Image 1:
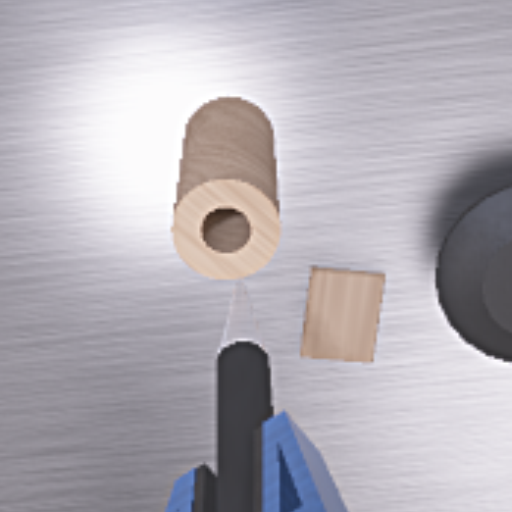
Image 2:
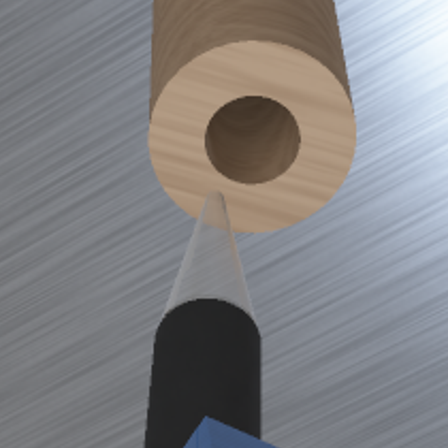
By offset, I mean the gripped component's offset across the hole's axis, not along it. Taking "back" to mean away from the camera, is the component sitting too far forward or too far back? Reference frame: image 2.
too far forward

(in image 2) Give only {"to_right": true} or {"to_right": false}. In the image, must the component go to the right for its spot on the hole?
{"to_right": true}

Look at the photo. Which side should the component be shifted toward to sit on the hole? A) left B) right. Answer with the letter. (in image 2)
B

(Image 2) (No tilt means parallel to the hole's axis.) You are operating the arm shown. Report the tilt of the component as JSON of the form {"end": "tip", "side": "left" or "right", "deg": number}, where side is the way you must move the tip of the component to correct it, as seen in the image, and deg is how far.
{"end": "tip", "side": "left", "deg": 2}

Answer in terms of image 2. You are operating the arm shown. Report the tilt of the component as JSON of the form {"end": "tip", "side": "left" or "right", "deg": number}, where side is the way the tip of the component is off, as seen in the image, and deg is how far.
{"end": "tip", "side": "right", "deg": 2}

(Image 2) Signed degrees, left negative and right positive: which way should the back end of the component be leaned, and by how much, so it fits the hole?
+2°

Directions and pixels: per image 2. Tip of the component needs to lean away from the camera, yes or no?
No
